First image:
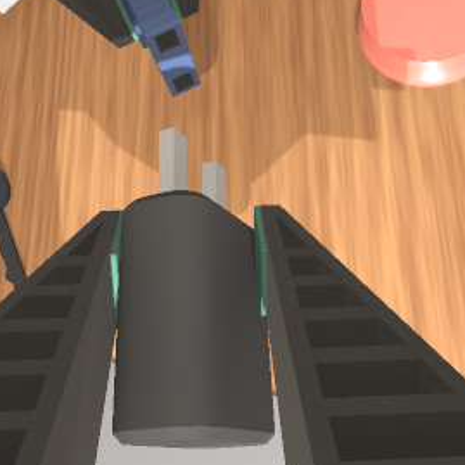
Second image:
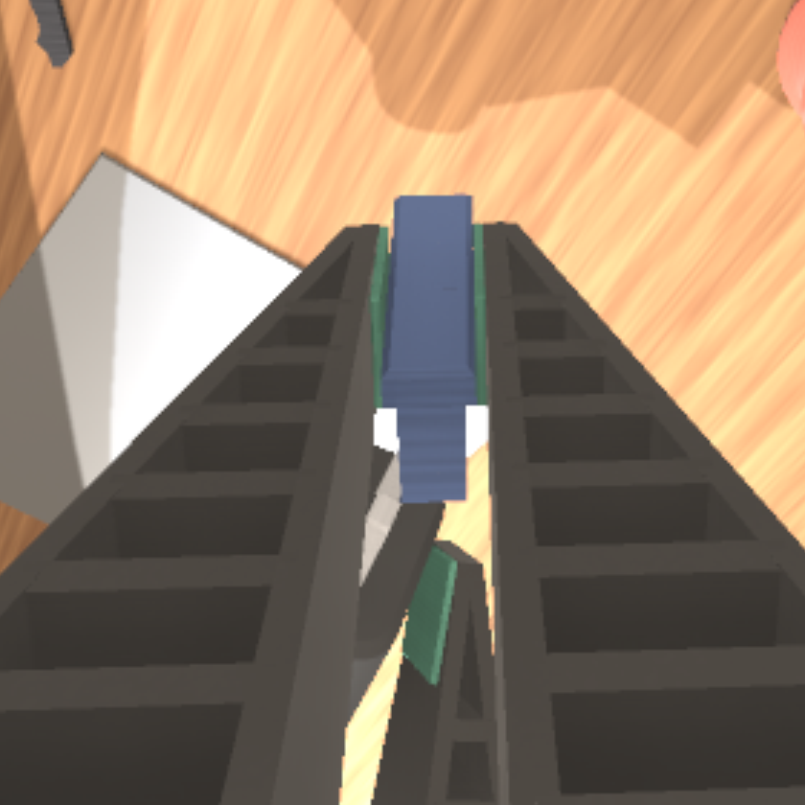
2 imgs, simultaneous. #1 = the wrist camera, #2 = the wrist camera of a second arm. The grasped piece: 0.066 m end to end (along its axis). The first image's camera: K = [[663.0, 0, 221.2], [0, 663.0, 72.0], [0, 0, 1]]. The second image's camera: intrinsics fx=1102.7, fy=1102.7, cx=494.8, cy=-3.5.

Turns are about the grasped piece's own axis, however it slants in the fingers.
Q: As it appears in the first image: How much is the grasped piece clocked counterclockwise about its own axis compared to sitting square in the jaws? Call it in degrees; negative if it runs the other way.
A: 26
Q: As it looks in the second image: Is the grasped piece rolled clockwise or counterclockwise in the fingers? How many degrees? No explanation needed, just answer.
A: Clockwise, 26°
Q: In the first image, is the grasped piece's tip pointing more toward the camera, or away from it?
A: Away
